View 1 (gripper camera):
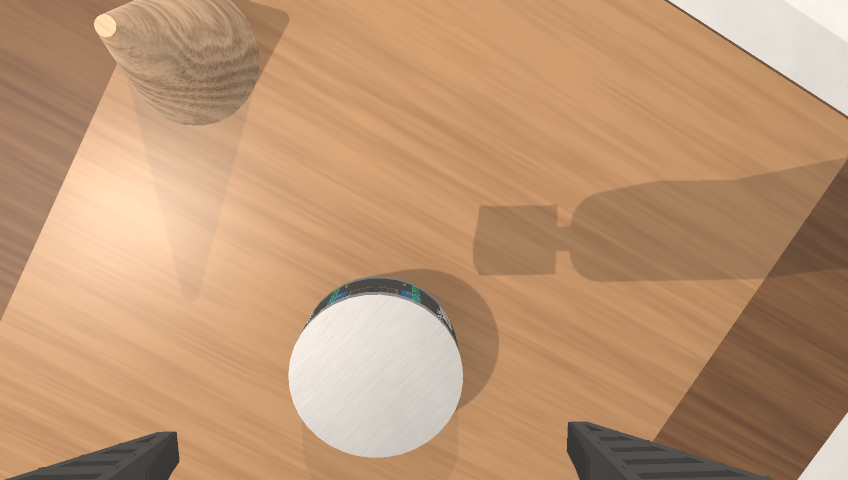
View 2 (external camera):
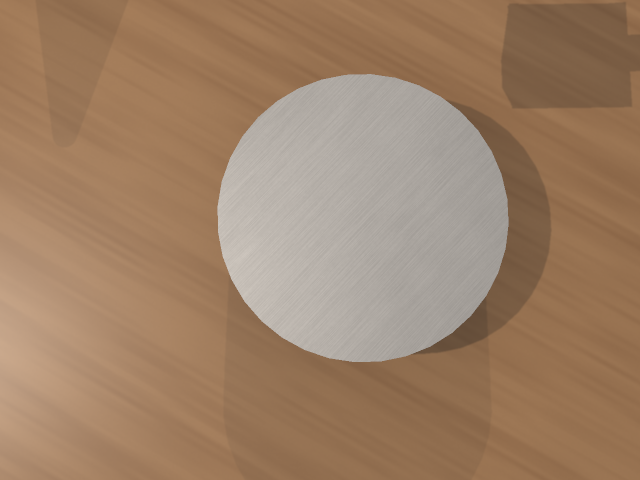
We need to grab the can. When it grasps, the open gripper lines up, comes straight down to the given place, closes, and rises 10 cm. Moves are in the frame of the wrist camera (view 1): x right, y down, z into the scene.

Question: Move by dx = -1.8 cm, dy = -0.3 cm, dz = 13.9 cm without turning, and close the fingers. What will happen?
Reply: It's held firmly, and lifts cleanly.

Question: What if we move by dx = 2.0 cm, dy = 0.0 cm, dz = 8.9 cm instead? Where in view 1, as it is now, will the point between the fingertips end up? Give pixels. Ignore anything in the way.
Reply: (441, 365)

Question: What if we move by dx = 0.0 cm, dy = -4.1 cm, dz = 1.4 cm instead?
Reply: (378, 283)

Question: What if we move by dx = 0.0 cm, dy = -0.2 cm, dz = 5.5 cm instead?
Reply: (388, 381)

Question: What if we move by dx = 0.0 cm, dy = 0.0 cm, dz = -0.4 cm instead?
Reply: (373, 447)

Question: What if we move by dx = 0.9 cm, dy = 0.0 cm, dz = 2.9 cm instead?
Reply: (410, 407)
